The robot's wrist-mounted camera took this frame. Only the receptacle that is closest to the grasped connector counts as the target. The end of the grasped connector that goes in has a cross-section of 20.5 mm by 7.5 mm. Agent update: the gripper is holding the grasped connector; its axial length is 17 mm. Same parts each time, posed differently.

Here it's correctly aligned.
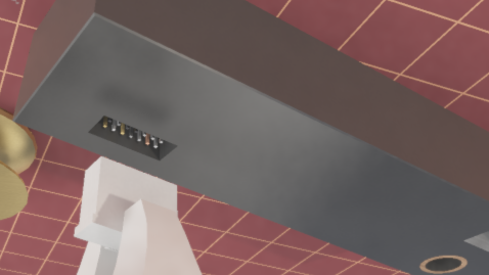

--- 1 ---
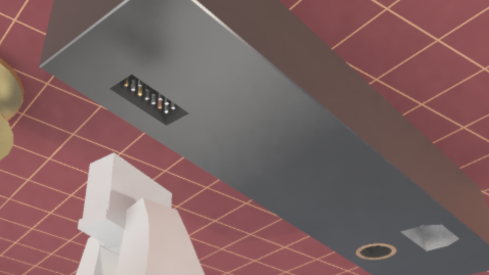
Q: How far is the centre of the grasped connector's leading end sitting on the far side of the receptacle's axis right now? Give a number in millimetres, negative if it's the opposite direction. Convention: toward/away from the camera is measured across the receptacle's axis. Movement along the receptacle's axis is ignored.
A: 1
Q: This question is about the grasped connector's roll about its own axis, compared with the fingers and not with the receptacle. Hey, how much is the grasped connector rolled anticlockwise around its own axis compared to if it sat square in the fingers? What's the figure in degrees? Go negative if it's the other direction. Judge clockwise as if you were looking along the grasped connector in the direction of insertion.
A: -17
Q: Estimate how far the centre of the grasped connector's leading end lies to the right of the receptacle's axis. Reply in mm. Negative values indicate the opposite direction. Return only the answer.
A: -4
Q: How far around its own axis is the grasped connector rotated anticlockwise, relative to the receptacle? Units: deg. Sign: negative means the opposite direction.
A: -4
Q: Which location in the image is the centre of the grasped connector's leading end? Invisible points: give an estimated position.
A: [131, 177]
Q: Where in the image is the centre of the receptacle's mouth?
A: [150, 101]

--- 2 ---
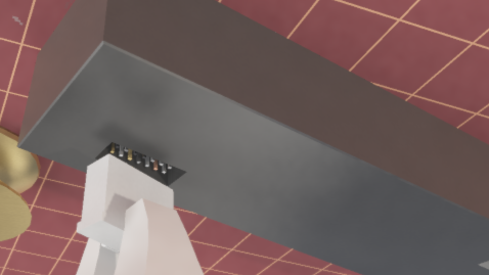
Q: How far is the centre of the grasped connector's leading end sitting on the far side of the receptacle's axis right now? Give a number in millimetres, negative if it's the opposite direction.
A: -1
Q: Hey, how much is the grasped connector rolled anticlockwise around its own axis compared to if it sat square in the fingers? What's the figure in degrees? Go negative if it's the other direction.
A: -12
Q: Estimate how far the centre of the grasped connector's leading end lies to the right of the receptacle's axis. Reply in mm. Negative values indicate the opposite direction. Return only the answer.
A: -2
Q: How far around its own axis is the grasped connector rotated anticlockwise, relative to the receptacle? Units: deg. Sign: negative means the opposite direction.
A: -12
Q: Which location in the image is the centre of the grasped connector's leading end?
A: [131, 177]
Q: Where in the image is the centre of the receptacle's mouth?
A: [141, 165]

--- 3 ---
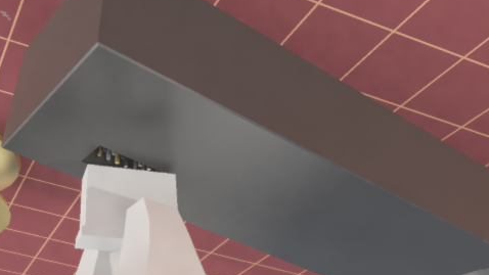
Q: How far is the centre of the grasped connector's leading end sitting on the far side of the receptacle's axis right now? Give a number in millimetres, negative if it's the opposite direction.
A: 0
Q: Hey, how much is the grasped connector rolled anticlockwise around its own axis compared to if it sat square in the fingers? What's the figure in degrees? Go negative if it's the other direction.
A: 18
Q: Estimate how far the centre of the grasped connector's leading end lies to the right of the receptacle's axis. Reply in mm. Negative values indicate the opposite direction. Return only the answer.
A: 0
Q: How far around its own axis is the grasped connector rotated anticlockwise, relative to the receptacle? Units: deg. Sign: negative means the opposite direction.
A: 21
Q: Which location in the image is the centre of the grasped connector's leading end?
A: [128, 175]
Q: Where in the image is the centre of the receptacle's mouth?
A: [128, 169]

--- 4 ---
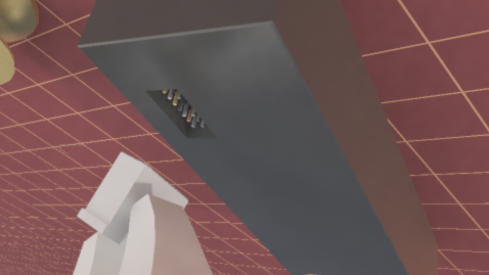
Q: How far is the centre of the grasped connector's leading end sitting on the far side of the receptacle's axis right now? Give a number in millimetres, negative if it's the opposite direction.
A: 5
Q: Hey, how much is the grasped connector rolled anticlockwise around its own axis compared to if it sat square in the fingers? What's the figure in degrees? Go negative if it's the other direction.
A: -35
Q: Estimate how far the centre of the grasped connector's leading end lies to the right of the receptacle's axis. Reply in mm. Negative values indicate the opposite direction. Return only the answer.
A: -2
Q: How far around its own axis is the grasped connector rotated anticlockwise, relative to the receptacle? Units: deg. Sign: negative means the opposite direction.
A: -1
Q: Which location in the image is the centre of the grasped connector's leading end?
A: [156, 176]
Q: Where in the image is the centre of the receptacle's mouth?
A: [182, 115]

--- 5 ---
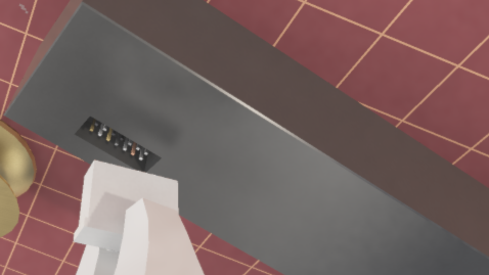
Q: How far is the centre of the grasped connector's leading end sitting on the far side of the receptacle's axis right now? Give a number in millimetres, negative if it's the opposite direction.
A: -1
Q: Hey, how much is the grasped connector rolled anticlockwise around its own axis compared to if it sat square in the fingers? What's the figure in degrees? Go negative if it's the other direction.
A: 11
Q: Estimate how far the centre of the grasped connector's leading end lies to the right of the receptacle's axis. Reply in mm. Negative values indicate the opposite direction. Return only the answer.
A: 5
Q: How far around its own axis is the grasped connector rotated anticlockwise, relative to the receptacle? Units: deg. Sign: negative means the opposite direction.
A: 11
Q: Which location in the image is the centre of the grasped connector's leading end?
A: [130, 177]
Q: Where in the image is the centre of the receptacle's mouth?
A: [117, 146]

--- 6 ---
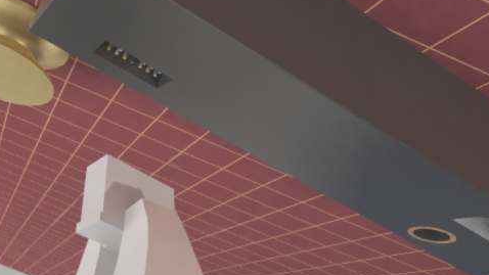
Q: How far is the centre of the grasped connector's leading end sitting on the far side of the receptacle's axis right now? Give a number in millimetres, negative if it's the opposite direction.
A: -2
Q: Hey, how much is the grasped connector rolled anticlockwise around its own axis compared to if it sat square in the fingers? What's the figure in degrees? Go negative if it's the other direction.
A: -10
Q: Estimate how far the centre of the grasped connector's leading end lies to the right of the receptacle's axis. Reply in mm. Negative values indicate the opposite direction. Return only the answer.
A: 8
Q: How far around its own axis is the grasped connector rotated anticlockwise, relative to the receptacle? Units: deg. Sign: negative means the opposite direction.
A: -10
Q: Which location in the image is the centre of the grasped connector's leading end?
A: [131, 177]
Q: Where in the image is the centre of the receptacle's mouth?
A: [132, 65]

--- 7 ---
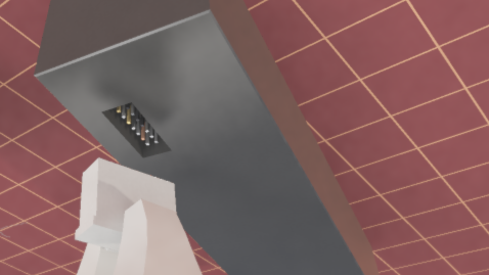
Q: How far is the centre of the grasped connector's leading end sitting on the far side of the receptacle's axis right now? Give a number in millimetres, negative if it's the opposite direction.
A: 3
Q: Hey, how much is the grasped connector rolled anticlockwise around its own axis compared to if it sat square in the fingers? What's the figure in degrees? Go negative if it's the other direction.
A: 0
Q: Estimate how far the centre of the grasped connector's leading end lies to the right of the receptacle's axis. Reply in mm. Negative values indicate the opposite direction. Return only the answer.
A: -2
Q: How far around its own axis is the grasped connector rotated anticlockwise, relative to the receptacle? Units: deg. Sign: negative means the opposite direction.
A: 30
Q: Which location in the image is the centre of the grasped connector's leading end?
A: [128, 177]
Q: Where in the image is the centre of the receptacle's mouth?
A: [137, 131]
